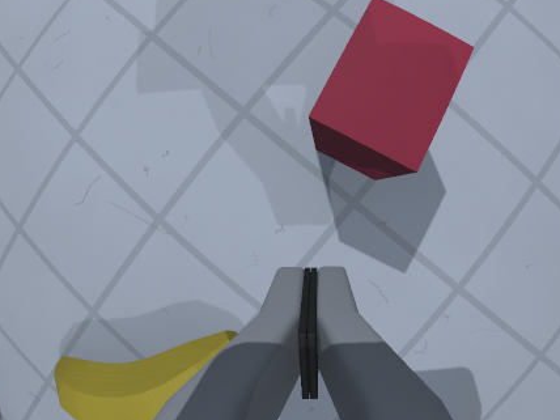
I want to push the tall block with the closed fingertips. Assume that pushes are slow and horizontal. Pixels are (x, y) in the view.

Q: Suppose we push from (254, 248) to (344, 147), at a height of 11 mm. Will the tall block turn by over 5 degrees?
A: No.
